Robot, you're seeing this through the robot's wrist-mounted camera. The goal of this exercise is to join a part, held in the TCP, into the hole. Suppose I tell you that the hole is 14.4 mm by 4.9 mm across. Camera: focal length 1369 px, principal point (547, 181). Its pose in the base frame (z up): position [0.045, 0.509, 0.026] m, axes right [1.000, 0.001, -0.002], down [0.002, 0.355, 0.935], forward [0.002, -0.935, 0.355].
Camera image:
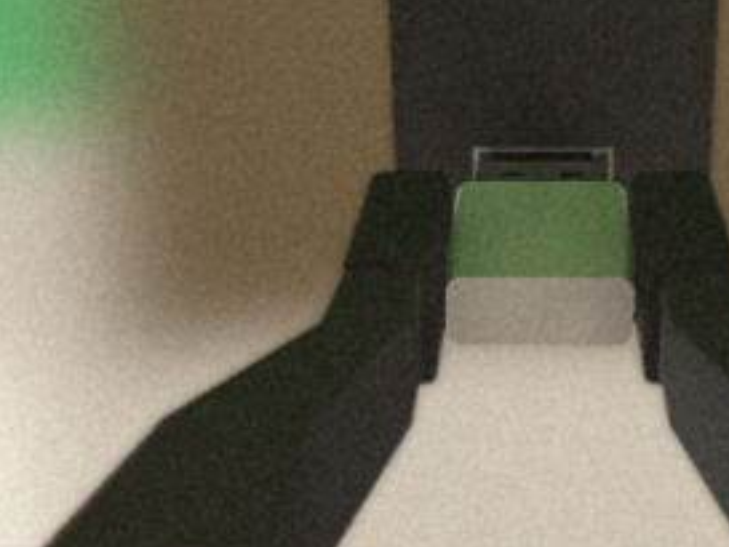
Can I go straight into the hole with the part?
Yes. It's lined up and straight, so slide it straight in.
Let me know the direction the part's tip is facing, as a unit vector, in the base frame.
[0.00, -1.00, 0.00]
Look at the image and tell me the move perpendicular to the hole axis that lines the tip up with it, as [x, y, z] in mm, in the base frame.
[0.1, 0.0, -0.1]
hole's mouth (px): (543, 172)
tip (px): (542, 180)
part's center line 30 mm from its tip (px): (540, 299)
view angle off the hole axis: 20°
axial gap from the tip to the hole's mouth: 0.20 cm
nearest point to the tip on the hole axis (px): (543, 178)
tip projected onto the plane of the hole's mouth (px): (542, 173)
